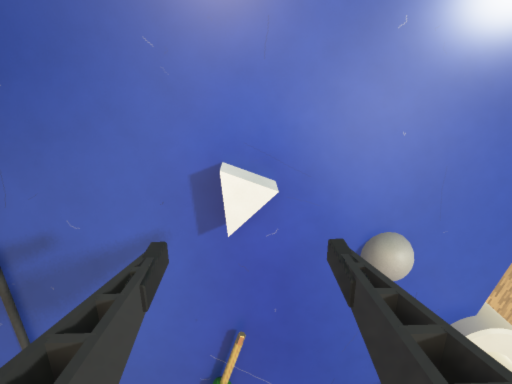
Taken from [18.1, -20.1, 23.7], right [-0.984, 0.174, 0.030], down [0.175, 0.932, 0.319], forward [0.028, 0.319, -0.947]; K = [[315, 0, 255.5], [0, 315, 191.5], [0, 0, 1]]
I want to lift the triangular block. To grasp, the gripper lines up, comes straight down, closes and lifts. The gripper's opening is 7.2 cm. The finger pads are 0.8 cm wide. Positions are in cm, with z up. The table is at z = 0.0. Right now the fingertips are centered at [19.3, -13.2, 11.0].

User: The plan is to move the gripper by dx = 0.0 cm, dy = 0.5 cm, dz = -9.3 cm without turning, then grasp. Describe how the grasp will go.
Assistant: It's held firmly, and lifts cleanly.

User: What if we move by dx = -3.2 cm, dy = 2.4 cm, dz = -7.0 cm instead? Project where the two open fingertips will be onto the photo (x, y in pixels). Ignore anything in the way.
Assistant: [247, 224] and [352, 222]

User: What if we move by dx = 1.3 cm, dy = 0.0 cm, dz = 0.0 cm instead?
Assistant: [139, 257] and [298, 254]

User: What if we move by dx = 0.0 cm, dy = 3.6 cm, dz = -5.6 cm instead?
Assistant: [202, 257] and [312, 255]

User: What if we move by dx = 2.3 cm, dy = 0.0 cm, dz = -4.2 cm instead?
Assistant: [146, 224] and [270, 222]
